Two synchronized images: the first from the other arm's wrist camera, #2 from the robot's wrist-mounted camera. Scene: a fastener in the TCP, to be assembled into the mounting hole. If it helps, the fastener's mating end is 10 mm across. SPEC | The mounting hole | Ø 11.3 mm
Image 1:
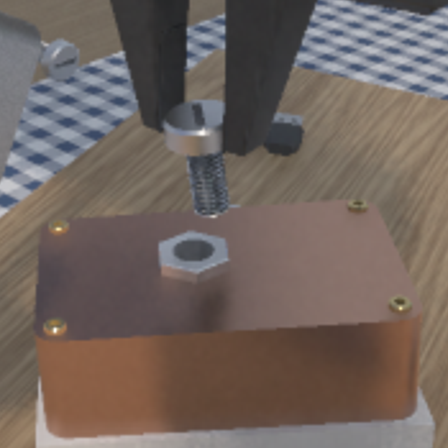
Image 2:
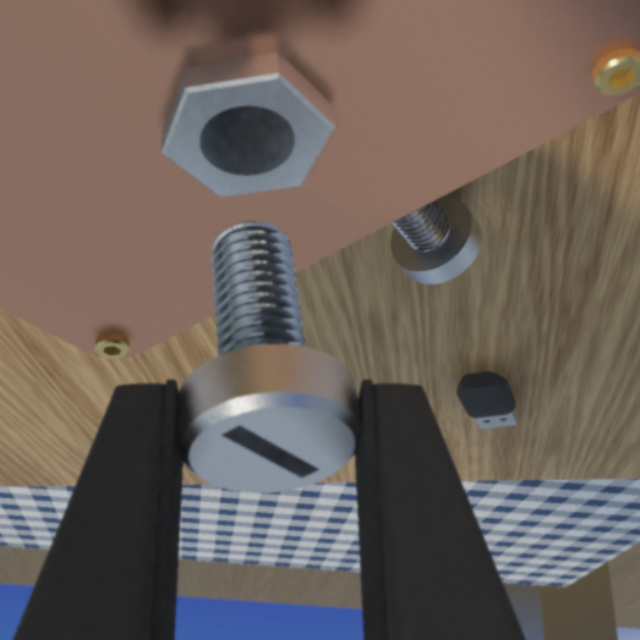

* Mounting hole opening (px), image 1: [193, 250]
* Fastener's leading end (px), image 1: [212, 208]
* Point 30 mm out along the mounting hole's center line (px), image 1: [188, 150]
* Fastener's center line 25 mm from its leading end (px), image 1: [200, 127]
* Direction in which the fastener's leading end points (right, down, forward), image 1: [0.19, 0.87, 0.46]
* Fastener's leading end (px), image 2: [251, 247]
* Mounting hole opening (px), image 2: [247, 142]
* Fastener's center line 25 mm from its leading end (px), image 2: [269, 420]
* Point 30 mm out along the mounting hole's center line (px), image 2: [255, 358]
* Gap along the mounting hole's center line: 8.2 mm
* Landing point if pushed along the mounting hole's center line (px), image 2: [249, 197]
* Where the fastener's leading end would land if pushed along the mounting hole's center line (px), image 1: [213, 234]
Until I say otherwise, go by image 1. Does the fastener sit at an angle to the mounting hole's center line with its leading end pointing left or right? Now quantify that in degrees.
Right, 5.1°
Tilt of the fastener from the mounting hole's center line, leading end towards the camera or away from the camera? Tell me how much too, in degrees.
Away, 2.3°
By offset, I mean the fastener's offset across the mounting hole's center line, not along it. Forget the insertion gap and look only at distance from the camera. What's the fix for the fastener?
Move it toward the camera.
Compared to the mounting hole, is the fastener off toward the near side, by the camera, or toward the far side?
Toward the far side, 7.8 mm.
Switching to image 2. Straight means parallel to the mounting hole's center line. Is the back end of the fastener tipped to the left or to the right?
right
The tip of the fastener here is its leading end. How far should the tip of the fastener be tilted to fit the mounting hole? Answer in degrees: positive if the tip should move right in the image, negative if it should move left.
+2.8°
